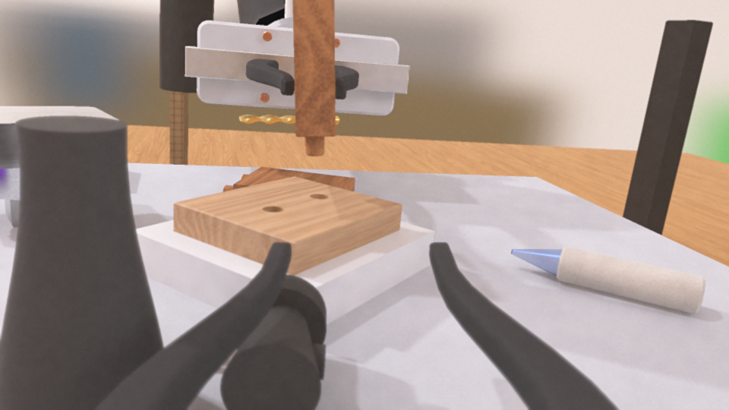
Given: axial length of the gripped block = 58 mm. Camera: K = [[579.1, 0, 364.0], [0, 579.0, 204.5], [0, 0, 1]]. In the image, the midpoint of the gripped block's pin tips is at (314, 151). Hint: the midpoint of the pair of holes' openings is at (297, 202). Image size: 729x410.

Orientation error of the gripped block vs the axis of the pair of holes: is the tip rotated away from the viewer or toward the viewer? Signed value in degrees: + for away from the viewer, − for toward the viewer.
-4
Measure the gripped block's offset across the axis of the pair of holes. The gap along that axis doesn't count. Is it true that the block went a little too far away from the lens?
Yes
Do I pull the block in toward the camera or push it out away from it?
Pull it in toward the camera, 5.8 mm.
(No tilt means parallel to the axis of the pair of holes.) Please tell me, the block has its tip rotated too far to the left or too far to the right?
Too far to the right.
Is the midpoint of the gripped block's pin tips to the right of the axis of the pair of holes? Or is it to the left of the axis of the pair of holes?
Right
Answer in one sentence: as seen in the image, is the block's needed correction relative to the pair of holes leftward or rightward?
Its needed correction is leftward.
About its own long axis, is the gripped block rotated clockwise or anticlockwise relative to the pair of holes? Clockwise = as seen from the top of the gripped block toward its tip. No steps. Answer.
Anticlockwise
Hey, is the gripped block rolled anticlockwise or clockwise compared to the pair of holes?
Anticlockwise
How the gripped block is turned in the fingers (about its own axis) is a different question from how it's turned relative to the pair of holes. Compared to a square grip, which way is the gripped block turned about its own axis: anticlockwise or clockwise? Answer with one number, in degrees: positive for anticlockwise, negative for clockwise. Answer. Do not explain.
-3
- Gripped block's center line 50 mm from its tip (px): (311, 2)
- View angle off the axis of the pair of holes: 74°
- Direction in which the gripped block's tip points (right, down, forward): [0.00, 0.98, 0.21]
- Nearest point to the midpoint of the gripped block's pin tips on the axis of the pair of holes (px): (300, 153)
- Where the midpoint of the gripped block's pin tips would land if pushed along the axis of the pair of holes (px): (310, 198)
